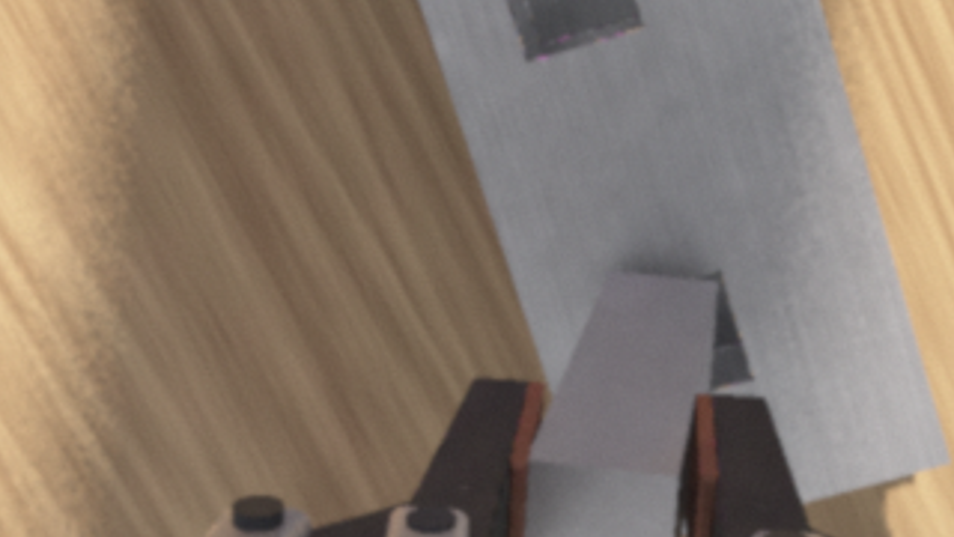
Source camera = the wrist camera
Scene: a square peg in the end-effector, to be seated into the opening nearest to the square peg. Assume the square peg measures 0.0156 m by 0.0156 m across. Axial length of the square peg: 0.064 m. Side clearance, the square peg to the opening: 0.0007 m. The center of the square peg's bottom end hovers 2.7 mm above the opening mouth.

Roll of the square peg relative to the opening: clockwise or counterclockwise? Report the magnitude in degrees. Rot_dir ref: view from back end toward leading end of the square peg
21 degrees clockwise
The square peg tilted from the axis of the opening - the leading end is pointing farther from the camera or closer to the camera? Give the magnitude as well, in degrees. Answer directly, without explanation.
2 degrees closer
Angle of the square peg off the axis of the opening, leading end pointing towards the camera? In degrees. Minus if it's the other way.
2
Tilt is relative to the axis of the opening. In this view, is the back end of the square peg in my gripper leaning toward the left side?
Yes
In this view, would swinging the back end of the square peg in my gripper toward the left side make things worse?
Yes
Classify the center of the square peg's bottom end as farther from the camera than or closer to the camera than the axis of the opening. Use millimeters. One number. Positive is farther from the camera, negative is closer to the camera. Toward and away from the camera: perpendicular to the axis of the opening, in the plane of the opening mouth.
-2.7
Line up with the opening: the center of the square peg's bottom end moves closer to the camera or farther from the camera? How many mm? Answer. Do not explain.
2.7 mm farther
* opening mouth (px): (679, 341)
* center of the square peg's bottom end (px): (659, 328)
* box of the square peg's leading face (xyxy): [602, 270, 718, 384]
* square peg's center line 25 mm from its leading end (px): (640, 394)
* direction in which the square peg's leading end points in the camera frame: [0.10, -0.24, 0.97]
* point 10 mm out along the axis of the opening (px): (678, 365)
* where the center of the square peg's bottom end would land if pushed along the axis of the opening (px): (660, 322)
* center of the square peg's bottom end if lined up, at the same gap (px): (679, 347)
